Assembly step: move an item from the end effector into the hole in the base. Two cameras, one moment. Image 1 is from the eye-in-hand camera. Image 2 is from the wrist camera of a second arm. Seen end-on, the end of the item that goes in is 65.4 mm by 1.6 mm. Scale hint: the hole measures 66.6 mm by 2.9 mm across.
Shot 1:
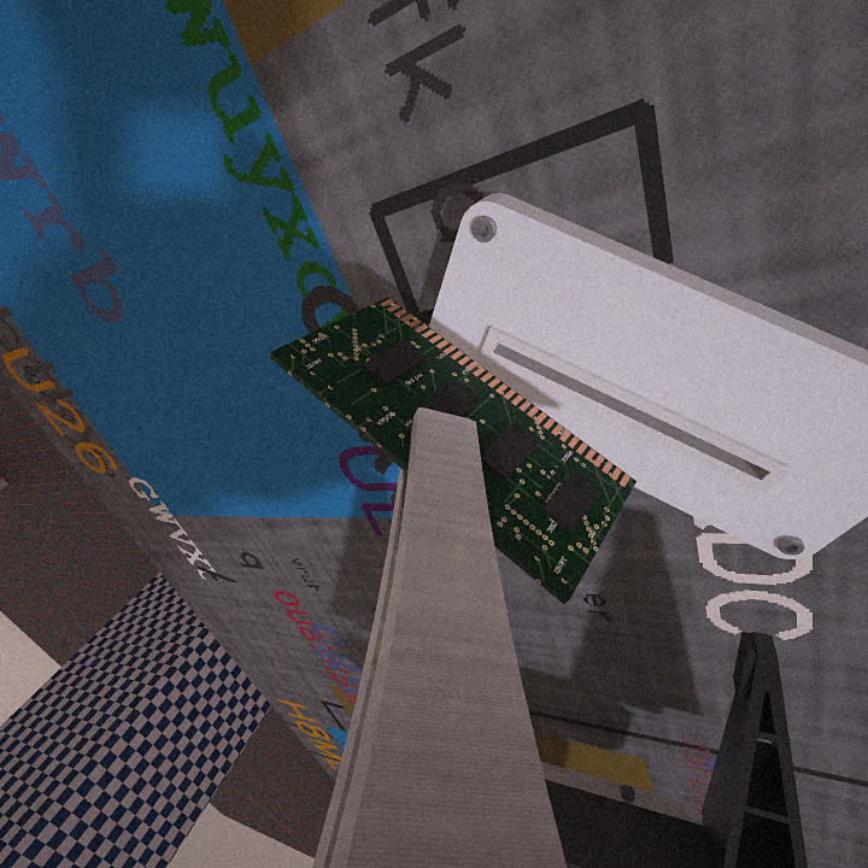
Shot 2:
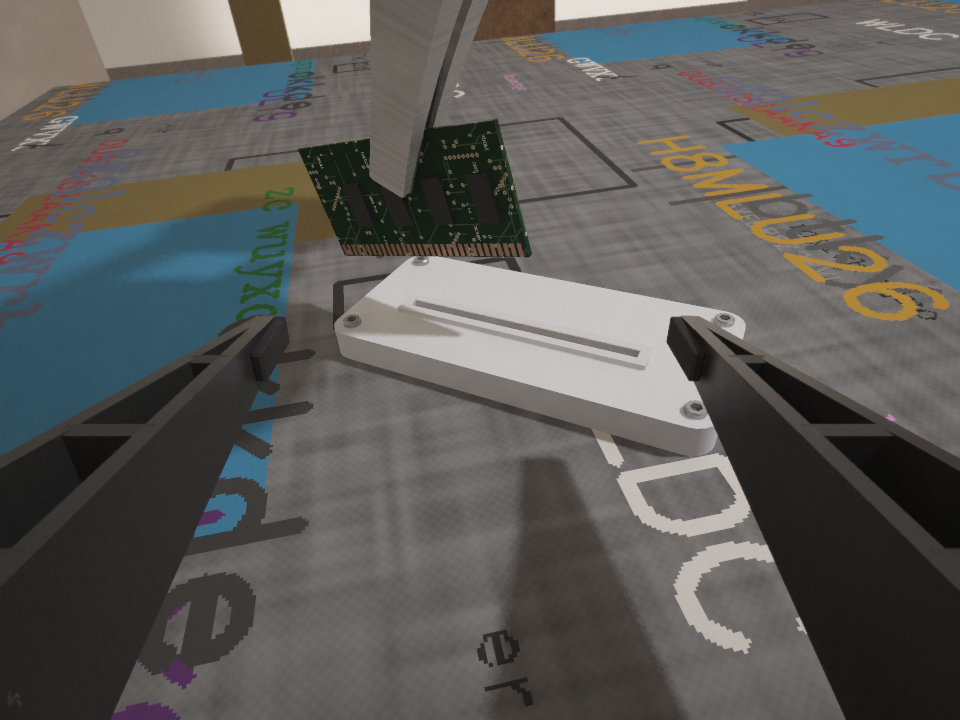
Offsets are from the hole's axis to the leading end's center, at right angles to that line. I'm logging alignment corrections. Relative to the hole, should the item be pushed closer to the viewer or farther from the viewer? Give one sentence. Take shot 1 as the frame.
It should be pushed farther from the viewer.
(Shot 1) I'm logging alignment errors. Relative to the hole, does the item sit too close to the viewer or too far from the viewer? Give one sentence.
It sits too close to the viewer.
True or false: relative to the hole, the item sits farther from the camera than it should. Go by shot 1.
False
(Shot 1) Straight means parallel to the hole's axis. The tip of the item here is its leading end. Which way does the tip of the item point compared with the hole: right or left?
Right
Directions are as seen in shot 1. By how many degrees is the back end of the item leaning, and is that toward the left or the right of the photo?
13°, toward the left.
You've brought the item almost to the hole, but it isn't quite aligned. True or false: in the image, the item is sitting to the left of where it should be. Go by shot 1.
True
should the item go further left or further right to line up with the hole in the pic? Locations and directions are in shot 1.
further right
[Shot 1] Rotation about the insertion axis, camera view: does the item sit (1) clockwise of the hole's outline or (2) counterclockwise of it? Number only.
1
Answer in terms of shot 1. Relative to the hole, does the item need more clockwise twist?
No.
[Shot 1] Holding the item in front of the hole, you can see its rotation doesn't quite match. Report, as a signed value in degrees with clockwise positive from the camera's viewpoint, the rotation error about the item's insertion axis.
+4 degrees
